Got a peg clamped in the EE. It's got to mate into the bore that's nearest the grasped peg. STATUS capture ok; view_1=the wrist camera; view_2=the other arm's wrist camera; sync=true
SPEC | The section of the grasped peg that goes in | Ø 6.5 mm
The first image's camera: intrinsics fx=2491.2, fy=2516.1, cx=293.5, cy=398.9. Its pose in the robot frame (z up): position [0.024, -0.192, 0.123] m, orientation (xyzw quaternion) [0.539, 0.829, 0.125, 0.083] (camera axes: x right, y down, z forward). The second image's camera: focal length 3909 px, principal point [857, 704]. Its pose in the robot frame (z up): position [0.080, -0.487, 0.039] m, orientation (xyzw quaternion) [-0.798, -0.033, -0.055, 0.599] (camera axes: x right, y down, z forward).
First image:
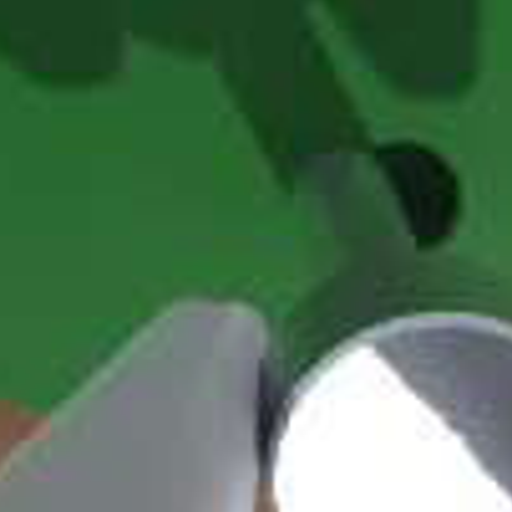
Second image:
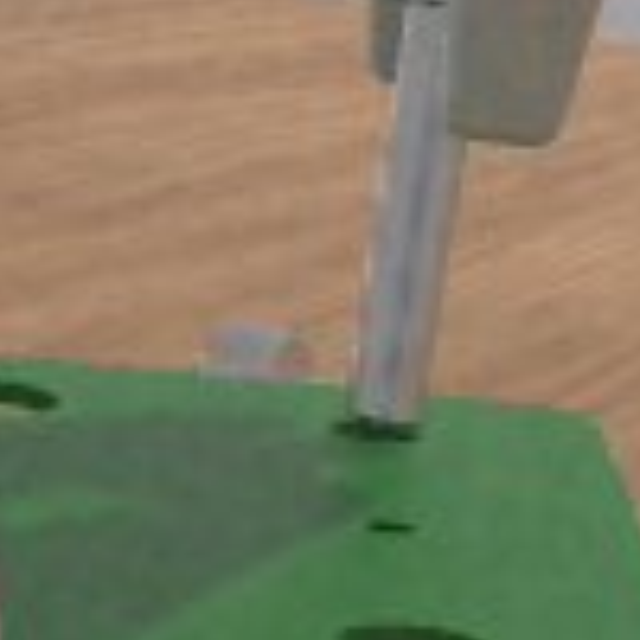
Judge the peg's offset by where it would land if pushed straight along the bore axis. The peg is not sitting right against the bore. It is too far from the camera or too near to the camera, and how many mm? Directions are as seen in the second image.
Too near to the camera, by 3.9 mm.

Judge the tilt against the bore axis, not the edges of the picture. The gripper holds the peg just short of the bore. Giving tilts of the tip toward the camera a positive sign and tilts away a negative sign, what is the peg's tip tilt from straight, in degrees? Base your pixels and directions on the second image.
+7°

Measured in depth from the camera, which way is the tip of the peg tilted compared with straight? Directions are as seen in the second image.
Toward the camera

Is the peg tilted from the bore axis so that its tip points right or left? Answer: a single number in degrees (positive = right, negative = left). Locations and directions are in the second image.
-3

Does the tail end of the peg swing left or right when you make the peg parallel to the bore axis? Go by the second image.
left
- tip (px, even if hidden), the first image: [341, 195]
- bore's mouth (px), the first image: [401, 200]
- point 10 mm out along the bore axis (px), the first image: [408, 237]
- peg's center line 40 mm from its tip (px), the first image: [429, 454]
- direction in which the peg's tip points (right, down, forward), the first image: [-0.09, -0.39, 0.92]
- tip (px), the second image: [382, 422]
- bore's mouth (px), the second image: [373, 430]
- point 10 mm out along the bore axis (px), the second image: [385, 310]
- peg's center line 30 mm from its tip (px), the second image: [441, 52]
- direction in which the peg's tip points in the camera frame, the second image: [-0.18, 0.97, 0.15]
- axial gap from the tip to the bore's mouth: 0.16 cm
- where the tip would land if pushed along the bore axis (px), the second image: [380, 441]
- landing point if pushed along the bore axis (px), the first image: [341, 189]

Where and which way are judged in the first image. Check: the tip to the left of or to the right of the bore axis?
left

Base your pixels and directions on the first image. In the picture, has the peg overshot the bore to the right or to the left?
It has overshot to the left.
